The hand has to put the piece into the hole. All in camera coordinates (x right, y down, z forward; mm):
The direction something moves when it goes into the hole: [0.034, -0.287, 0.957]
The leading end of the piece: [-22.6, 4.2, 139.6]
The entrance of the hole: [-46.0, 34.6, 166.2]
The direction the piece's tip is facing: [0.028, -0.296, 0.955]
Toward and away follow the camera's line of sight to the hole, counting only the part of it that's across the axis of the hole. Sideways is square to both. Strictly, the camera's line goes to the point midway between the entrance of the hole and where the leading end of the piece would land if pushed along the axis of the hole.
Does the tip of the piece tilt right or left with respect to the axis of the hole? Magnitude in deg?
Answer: 1° left
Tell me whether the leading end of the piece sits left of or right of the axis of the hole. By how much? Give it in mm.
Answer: 1 mm right
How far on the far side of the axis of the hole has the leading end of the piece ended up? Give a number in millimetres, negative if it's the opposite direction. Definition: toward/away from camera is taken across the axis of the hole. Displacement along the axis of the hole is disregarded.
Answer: -44
